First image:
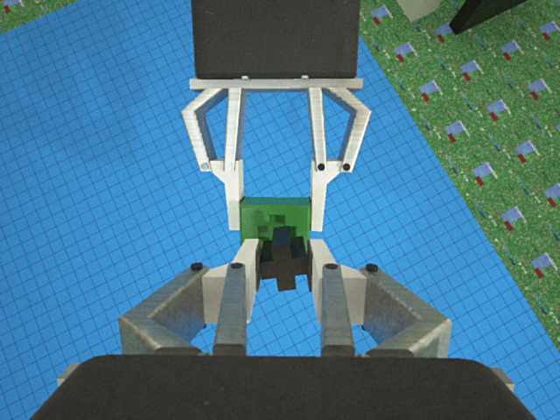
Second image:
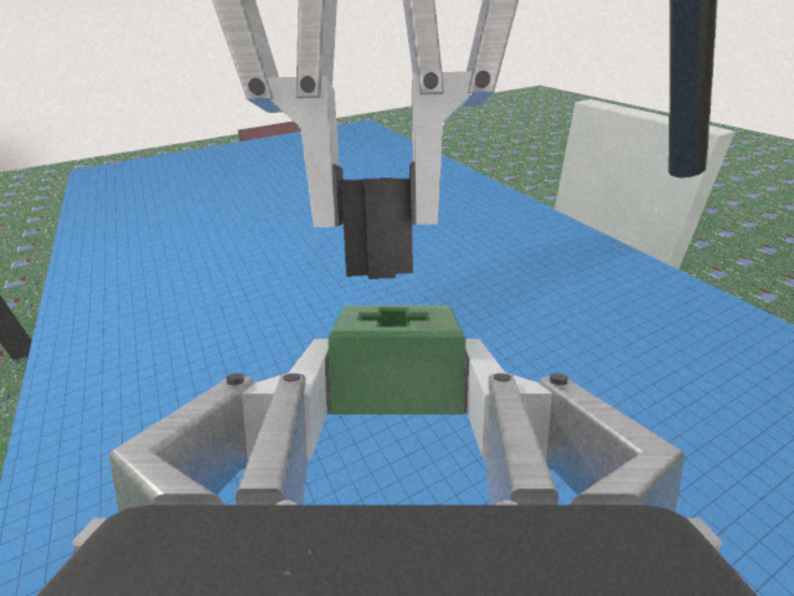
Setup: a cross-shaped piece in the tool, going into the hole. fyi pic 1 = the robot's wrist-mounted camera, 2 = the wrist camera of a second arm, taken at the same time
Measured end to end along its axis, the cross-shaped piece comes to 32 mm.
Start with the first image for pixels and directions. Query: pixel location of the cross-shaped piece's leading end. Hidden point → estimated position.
(284,245)
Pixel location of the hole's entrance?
(276,234)
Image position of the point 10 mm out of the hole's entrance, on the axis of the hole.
(275,239)
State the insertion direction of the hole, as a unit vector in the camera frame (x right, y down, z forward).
[0.04, -0.23, 0.97]
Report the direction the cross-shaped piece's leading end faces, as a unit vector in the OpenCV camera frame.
[0.01, -0.23, 0.97]
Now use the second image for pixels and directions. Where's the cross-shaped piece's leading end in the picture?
(378,272)
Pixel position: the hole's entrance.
(393,316)
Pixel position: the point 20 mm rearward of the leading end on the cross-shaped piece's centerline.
(376,214)
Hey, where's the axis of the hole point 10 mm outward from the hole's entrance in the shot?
(393,288)
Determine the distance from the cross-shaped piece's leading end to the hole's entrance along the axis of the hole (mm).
15.3
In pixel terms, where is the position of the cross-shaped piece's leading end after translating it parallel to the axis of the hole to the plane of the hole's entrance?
(379,315)
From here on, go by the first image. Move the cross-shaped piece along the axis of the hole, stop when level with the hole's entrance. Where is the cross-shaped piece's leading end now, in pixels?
(284,237)
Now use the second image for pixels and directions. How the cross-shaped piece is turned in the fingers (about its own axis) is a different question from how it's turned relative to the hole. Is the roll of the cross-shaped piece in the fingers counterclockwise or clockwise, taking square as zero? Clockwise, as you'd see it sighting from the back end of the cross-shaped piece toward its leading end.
Counterclockwise
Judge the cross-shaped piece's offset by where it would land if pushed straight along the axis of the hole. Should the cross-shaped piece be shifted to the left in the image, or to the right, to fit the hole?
It should be shifted to the right.
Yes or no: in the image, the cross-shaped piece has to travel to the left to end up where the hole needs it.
No
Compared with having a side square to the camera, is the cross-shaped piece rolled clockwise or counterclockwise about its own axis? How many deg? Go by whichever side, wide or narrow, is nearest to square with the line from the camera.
5° counterclockwise
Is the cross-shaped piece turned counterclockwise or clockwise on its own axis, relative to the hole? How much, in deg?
8° counterclockwise
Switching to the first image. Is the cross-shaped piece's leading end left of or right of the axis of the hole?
Right
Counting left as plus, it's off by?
-5.3 mm
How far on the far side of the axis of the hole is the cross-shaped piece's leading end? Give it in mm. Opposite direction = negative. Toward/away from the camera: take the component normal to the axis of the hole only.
+1.3
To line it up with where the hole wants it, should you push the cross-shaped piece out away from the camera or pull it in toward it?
Pull in
